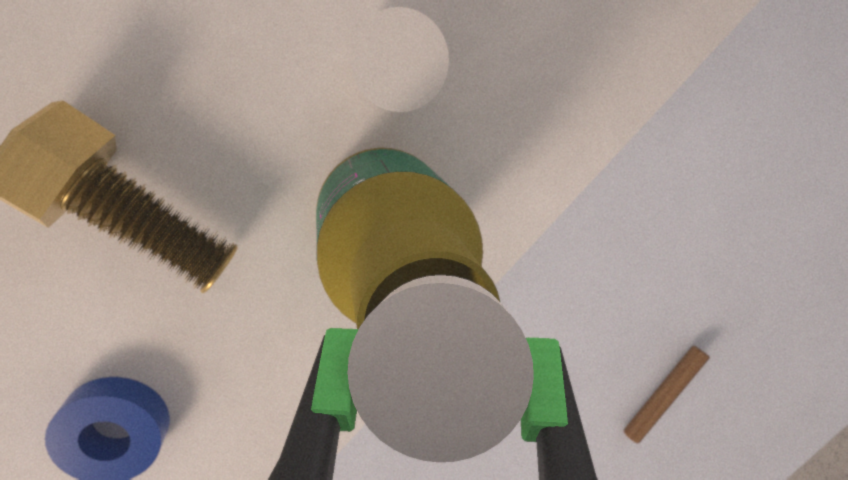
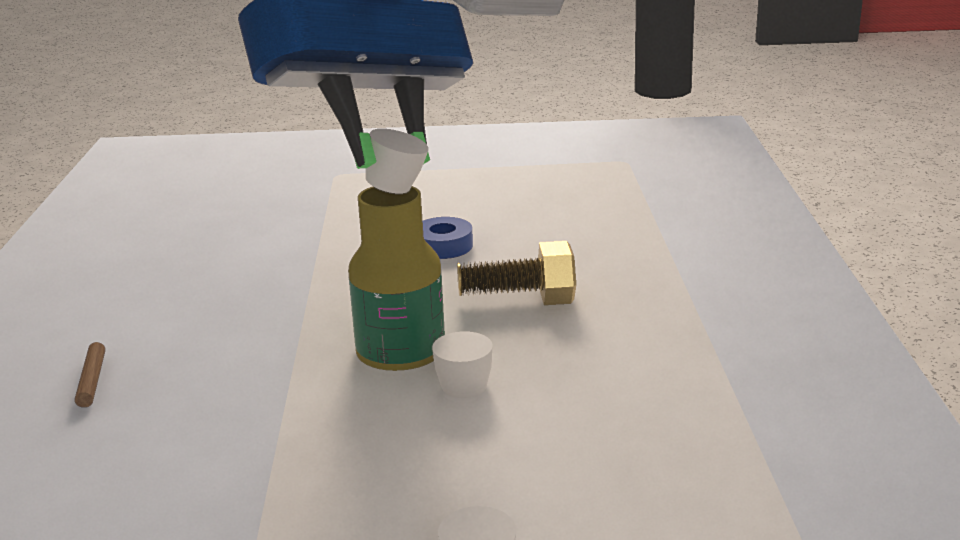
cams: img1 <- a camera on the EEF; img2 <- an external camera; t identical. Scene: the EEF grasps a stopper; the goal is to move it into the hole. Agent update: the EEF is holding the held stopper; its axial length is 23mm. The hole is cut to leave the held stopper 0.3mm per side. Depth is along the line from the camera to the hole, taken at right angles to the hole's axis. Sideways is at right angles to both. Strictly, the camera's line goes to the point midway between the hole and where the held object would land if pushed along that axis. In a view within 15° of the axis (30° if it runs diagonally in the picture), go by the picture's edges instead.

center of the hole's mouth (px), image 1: (430, 320)
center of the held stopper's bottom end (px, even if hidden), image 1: (441, 333)
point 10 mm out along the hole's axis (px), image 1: (441, 343)
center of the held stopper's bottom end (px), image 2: (387, 183)
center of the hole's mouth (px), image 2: (389, 195)
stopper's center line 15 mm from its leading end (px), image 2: (395, 155)
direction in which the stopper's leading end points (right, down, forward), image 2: [-0.28, 0.87, 0.41]
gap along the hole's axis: 7 mm
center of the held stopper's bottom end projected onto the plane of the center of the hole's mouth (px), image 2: (388, 195)
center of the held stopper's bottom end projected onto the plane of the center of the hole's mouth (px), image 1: (434, 318)
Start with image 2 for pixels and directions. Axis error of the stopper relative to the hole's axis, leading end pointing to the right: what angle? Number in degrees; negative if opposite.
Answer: -18.4
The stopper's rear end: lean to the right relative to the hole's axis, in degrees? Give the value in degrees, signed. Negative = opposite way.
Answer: 18.4
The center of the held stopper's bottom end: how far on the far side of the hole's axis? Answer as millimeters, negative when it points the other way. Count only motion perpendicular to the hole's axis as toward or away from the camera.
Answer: -1
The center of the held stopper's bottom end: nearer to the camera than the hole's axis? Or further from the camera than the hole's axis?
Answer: nearer
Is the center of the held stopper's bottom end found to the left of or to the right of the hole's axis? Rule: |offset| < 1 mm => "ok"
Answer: ok
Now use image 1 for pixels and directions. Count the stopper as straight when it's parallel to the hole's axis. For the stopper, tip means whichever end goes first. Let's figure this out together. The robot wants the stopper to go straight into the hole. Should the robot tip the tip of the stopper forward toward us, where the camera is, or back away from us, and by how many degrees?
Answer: Forward toward us, 16.8 degrees.
